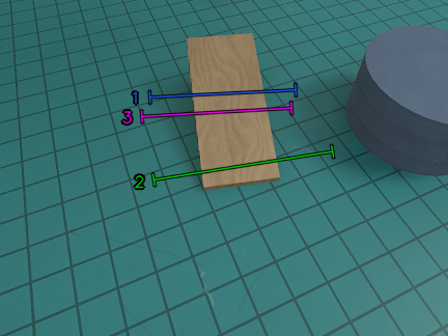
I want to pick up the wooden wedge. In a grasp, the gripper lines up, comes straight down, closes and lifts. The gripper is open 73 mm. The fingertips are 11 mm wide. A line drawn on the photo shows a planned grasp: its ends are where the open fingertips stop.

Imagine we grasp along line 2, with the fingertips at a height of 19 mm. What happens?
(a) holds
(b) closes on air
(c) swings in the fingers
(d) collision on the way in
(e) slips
b
